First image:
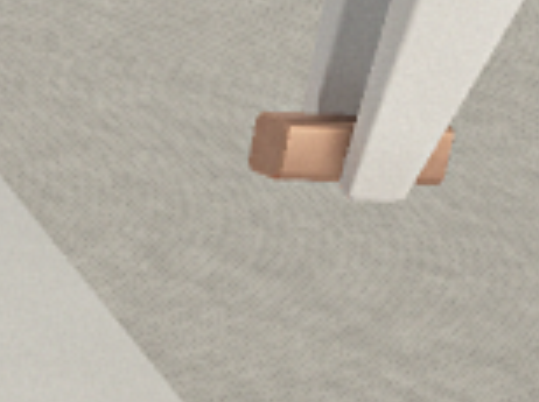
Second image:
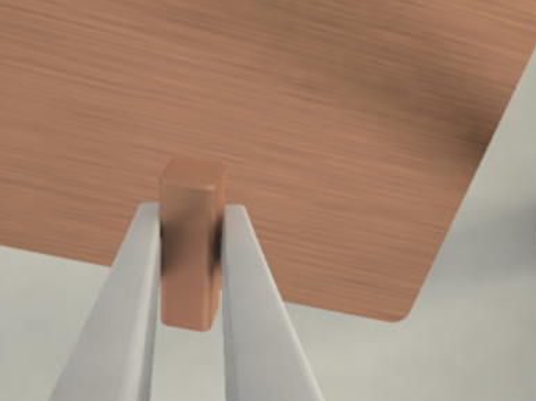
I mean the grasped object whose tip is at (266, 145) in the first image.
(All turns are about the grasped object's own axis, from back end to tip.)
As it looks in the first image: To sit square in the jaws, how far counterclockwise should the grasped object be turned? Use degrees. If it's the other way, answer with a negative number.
-14
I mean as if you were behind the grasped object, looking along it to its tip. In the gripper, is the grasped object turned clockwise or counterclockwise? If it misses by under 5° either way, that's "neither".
clockwise
